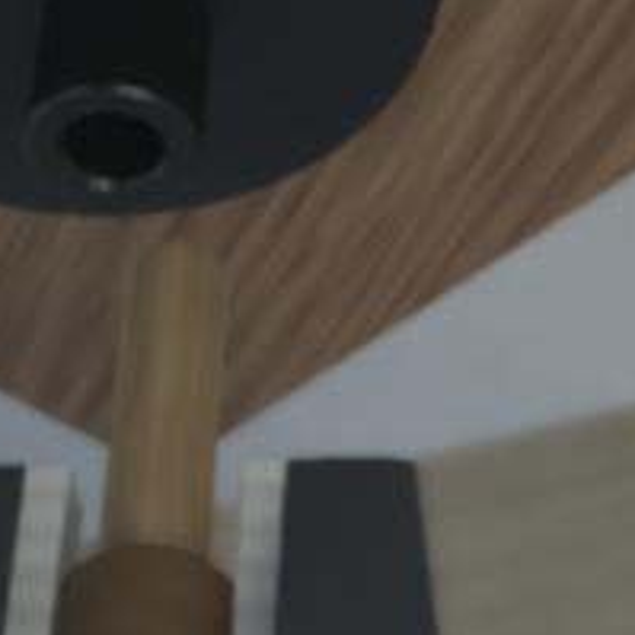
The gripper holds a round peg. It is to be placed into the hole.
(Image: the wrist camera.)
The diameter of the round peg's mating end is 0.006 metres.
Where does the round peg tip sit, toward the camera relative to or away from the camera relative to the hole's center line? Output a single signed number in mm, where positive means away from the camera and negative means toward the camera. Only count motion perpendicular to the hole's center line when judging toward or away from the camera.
-3.7

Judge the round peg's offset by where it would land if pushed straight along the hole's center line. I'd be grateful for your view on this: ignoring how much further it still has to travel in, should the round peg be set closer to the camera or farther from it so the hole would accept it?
farther

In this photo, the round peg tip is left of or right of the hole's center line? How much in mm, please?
4.8 mm right
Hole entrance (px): x=112, y=152
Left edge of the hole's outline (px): x=62, y=146
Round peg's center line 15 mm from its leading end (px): x=162, y=458
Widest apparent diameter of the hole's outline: 101 px
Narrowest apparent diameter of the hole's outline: 68 px
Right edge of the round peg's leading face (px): x=203, y=253
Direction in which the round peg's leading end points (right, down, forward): [0.00, -0.77, 0.64]
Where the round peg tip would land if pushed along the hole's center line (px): x=191, y=120
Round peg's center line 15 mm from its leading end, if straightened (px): x=162, y=458
